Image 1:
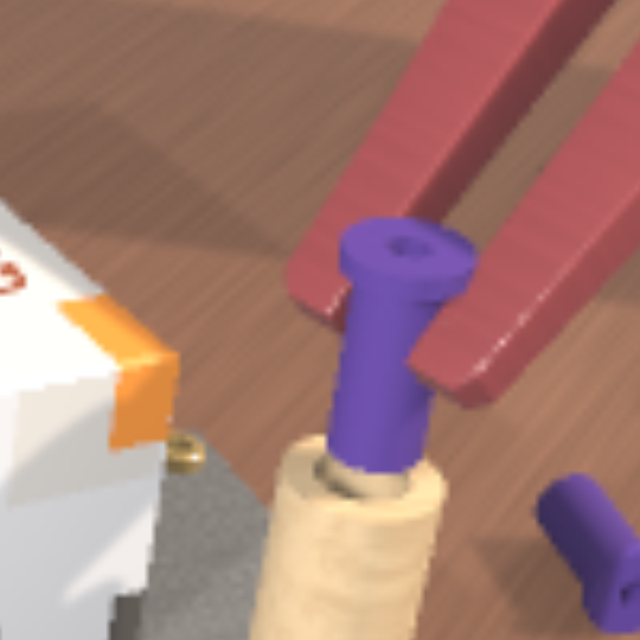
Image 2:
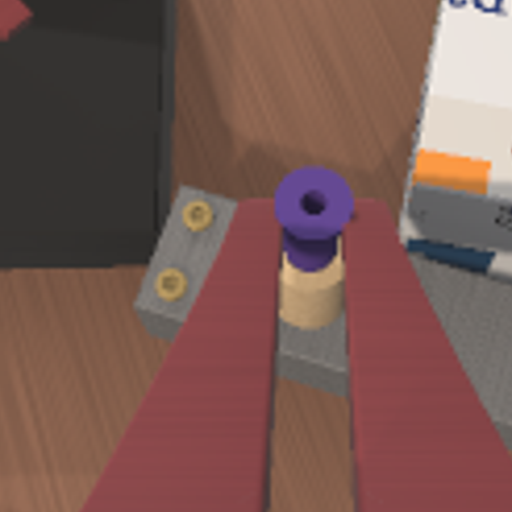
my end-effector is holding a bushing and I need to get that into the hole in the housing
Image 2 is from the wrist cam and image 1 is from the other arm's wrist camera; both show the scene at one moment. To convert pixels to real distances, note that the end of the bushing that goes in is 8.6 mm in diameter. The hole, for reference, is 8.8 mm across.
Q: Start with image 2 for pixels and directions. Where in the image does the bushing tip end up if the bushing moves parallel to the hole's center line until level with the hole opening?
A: (310, 251)
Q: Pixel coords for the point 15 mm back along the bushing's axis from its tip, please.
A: (312, 213)
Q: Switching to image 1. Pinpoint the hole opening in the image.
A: (363, 476)
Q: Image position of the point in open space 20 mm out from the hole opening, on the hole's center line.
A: (404, 274)
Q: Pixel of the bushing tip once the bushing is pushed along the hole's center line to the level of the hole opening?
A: (368, 474)
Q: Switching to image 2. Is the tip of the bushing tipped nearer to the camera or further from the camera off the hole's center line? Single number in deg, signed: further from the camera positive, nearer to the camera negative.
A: -1
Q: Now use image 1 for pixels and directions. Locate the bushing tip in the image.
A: (374, 449)
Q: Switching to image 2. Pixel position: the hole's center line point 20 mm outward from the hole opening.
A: (311, 205)
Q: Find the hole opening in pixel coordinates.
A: (310, 246)
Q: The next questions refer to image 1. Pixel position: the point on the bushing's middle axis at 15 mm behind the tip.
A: (400, 297)
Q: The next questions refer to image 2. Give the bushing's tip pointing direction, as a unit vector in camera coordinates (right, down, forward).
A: [-0.03, 0.43, 0.90]
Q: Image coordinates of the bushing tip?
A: (310, 246)
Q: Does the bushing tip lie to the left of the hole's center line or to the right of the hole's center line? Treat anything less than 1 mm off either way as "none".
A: none
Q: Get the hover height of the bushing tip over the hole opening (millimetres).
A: 3 mm
